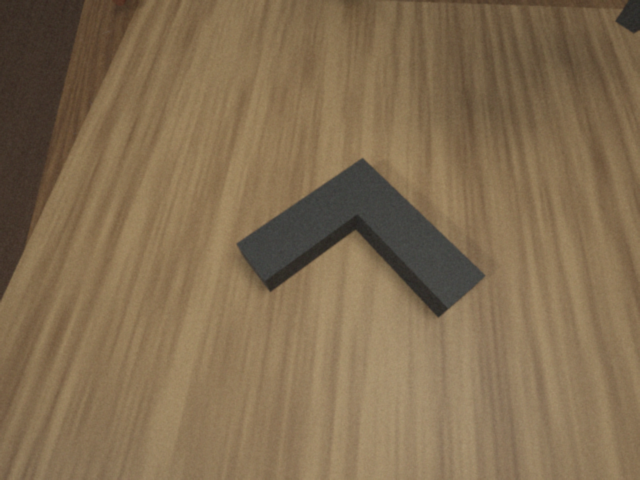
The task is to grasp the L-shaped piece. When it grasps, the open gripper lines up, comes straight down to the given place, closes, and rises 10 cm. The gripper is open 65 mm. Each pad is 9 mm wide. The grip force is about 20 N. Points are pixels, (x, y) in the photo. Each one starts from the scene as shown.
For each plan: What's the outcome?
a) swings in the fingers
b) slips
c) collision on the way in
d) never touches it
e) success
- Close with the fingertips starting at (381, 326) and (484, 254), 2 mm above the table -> e
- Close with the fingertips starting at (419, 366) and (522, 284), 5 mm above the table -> d
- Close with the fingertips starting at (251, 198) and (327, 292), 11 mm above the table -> e
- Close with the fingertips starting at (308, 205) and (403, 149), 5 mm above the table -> c
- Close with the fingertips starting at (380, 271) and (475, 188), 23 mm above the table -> d
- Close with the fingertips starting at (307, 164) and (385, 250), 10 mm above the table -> c
